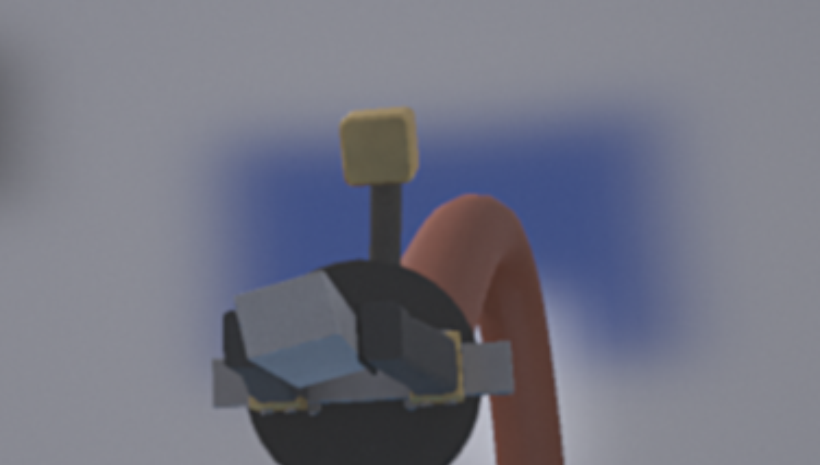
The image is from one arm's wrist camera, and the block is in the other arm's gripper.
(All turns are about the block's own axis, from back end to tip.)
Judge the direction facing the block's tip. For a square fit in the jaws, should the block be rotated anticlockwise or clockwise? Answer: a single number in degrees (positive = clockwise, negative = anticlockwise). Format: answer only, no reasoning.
13
